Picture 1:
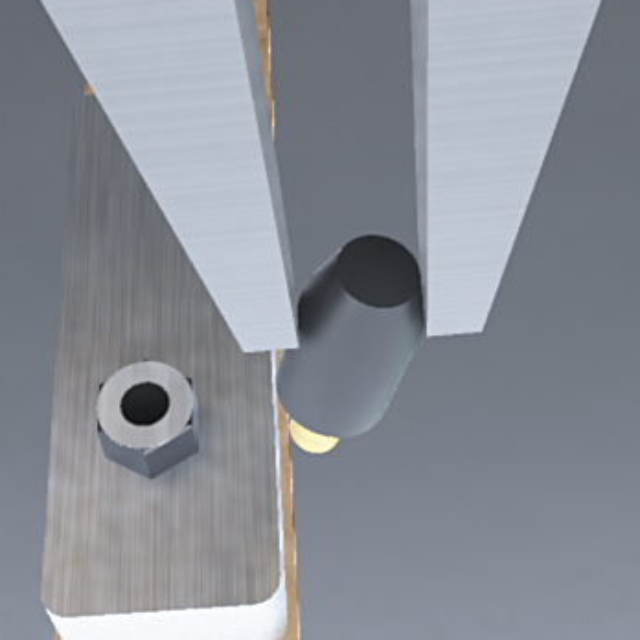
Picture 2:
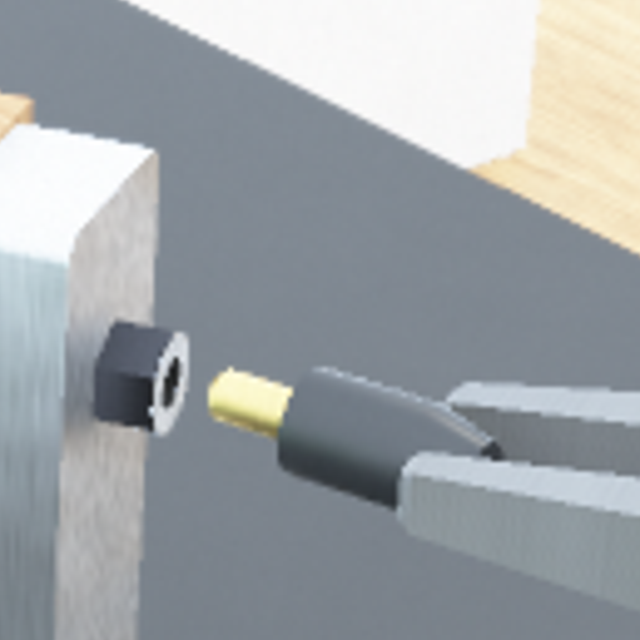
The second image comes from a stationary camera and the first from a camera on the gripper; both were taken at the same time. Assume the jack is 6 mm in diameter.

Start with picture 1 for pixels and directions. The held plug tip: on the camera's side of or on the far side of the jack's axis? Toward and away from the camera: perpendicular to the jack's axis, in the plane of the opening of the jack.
camera's side

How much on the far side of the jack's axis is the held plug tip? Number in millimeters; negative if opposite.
-14

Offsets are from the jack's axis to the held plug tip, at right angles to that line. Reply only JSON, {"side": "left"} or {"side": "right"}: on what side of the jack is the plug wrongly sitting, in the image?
{"side": "right"}

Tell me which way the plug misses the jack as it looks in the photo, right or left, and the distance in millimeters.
Right, 18 millimeters

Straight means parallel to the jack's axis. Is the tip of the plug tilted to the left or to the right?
The tip is tilted to the left.
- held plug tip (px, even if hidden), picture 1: (313, 431)
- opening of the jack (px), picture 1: (145, 404)
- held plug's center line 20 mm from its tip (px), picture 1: (350, 340)
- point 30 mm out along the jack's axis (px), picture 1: (107, 268)
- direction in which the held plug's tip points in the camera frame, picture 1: [-0.18, 0.59, 0.79]
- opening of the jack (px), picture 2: (170, 383)
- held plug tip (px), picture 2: (217, 393)
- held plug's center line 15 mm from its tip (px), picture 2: (338, 431)
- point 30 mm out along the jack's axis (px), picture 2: (426, 437)
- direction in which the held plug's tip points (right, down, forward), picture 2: [-0.82, -0.34, 0.46]
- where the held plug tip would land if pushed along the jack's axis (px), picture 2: (110, 370)
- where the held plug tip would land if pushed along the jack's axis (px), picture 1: (316, 479)

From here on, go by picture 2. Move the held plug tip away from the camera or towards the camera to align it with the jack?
away

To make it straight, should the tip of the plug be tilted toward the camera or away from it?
The tip should be tilted 10.4° toward the camera.

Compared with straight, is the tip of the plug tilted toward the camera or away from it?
The tip is tilted 10.4° away from the camera.
